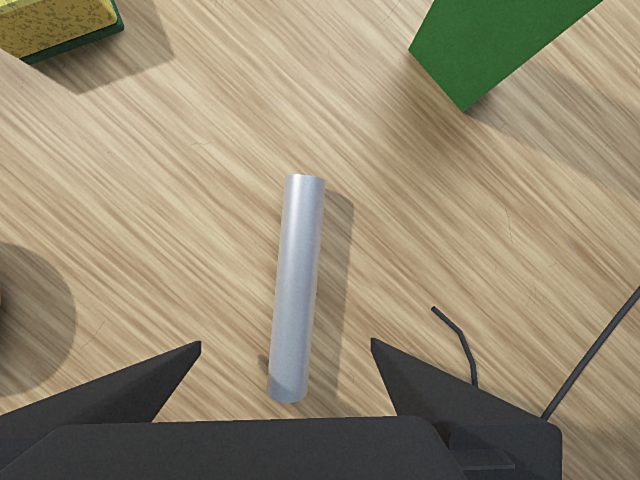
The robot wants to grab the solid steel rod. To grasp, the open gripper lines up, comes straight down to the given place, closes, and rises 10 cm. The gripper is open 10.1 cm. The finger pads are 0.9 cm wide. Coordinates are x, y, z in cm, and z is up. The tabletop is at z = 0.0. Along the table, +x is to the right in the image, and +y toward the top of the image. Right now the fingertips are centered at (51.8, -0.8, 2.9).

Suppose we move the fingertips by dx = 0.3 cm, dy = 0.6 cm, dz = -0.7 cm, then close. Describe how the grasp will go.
It slips out of the fingers as they lift.

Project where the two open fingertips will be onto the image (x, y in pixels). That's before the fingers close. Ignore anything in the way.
(210, 333) and (371, 330)

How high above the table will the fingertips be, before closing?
2.3 cm

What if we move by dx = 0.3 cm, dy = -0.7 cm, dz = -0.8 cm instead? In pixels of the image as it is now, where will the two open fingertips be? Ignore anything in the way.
(212, 352) and (372, 349)

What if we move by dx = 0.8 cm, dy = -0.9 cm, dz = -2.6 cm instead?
(228, 344) and (373, 341)

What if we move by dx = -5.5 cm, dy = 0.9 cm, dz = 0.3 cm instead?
(102, 334) and (279, 331)

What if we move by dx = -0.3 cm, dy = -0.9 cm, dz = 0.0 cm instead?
(196, 362) and (365, 359)

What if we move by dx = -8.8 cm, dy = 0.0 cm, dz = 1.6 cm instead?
(18, 362) and (213, 358)

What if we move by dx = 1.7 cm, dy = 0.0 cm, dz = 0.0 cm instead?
(230, 346) and (397, 343)
